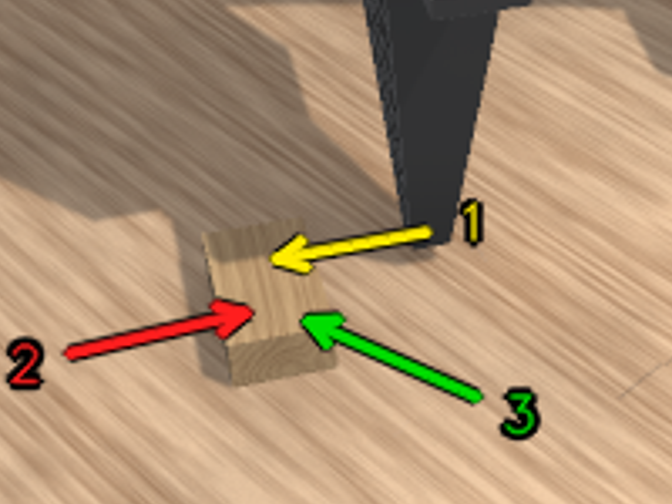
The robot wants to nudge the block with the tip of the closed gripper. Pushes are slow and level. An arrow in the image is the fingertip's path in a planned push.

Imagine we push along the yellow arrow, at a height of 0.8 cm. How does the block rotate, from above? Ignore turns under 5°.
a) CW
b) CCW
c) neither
b

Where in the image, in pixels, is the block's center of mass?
(268, 300)
